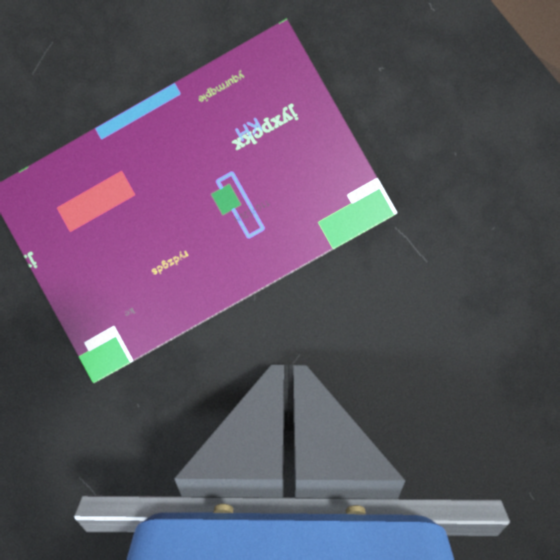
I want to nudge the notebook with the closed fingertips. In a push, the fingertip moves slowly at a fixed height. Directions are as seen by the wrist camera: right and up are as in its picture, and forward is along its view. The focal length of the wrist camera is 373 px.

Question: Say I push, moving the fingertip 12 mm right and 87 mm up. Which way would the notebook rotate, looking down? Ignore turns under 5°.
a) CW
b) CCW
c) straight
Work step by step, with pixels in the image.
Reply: The push goes from (288, 374) to (320, 145).
In the image, it goes mostly up.
The center of mass is at (193, 204).
The push's line passes right of the center of mass.
Pushing up, right of the center of mass, turns it counterclockwise.
Answer: b

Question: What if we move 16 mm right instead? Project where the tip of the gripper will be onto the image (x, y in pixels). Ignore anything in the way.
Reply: (330, 374)

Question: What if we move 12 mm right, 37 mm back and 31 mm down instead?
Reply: (333, 518)

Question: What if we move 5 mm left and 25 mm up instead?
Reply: (275, 308)

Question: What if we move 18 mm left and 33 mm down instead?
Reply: (240, 460)

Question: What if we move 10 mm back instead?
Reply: (289, 381)

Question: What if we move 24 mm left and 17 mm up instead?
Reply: (224, 329)
